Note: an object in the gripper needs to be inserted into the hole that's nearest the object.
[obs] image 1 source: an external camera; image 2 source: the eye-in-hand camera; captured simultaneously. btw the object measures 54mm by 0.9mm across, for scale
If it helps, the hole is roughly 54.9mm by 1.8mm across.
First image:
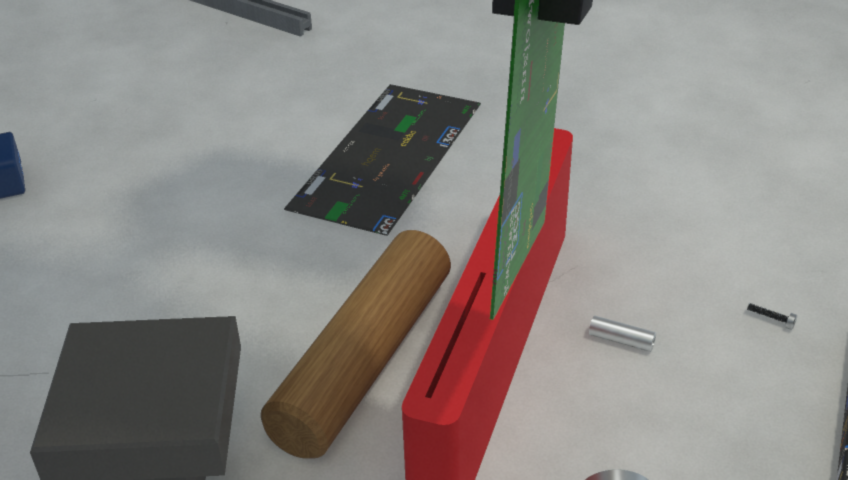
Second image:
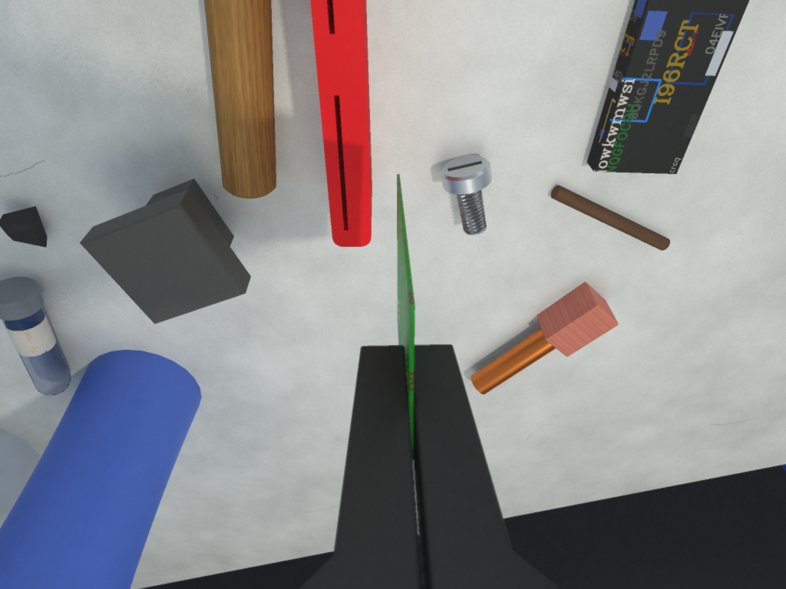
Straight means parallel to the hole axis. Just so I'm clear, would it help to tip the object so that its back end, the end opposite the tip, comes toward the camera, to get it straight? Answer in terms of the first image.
Yes

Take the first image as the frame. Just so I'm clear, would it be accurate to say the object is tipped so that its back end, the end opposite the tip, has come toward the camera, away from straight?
No

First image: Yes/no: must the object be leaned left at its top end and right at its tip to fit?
yes

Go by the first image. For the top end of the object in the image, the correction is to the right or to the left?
left

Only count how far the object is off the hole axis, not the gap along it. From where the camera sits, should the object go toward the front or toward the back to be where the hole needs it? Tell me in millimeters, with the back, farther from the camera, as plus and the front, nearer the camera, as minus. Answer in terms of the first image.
+17.2 mm

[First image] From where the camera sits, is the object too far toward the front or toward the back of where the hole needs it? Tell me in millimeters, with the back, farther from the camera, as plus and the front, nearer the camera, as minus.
-17.2 mm
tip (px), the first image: [519, 267]
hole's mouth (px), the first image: [457, 331]
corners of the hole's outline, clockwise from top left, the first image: [480, 273], [485, 274], [431, 397], [425, 395]
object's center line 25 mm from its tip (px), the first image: [527, 178]
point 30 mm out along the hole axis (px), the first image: [457, 252]
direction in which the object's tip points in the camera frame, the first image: [-0.04, 0.88, 0.47]
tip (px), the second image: [398, 253]
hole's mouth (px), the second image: [341, 168]
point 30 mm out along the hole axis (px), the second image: [336, 207]
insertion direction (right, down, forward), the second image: [-0.02, -0.63, 0.78]
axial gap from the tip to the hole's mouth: 39.6 mm
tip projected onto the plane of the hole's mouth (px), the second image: [395, 197]
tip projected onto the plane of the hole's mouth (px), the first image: [514, 375]
